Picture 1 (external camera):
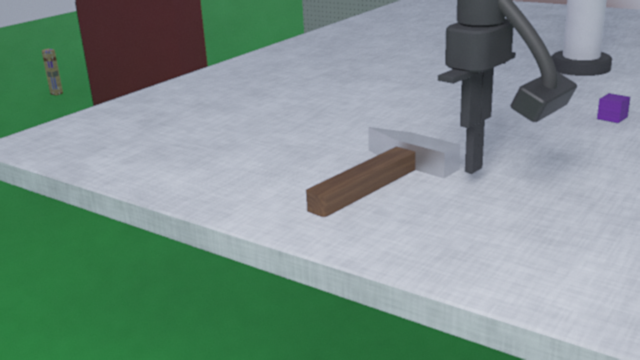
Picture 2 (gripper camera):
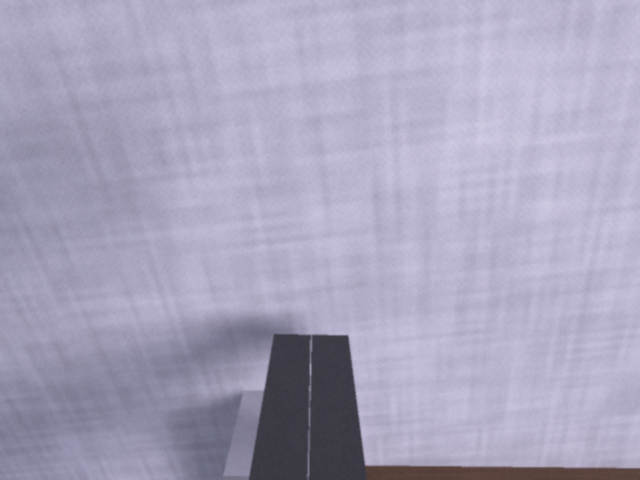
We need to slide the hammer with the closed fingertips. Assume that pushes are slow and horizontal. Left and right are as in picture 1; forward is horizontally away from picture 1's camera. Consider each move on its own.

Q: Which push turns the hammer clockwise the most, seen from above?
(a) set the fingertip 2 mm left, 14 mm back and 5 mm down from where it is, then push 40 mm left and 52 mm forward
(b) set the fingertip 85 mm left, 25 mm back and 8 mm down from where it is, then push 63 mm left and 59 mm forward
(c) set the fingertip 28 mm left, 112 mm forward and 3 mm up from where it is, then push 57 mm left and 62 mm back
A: (b)

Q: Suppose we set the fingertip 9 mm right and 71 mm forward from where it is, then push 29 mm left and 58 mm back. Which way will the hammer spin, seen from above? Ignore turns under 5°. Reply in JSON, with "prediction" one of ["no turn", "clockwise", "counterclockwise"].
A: {"prediction": "clockwise"}

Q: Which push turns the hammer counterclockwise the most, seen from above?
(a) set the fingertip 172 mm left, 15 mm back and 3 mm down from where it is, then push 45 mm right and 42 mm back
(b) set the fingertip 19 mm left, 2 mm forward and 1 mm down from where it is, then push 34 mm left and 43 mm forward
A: (a)
